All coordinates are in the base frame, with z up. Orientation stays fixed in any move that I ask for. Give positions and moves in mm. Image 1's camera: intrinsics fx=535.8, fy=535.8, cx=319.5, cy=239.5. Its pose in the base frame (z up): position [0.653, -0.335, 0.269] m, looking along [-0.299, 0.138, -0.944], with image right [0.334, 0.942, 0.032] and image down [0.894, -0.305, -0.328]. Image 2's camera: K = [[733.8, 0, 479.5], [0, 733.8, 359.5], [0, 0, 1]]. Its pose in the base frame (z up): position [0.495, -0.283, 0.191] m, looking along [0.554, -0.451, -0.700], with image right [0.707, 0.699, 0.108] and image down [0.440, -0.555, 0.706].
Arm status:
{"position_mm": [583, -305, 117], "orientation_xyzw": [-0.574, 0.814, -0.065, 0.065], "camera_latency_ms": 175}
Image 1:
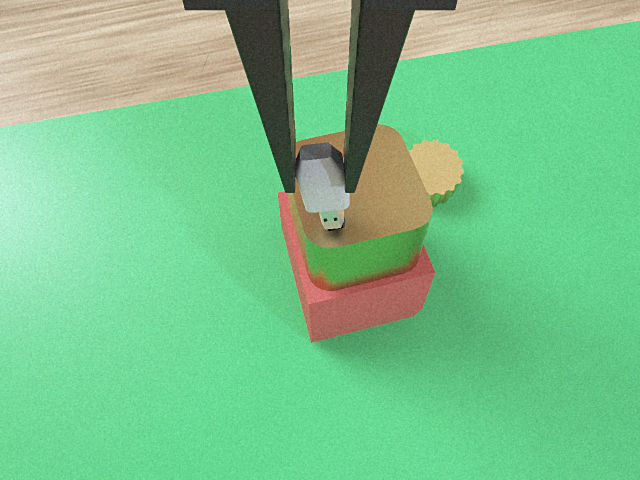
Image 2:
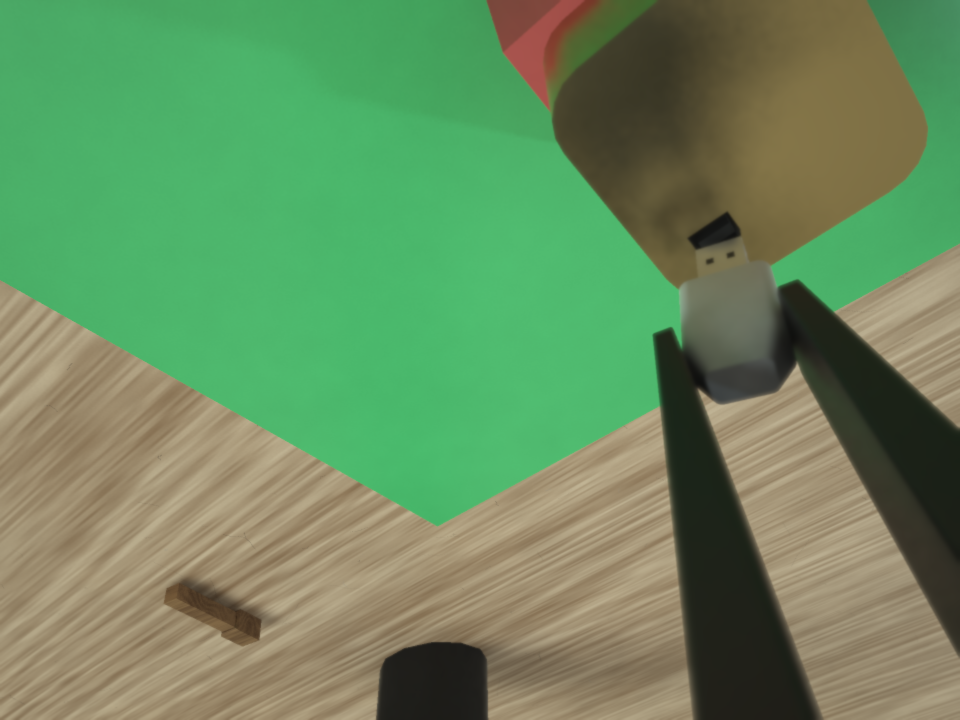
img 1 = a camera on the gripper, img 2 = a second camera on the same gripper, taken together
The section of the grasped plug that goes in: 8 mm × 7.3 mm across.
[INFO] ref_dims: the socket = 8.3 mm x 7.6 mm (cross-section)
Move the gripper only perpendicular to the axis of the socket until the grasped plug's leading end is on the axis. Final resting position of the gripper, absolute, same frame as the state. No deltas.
[581, -304, 117]
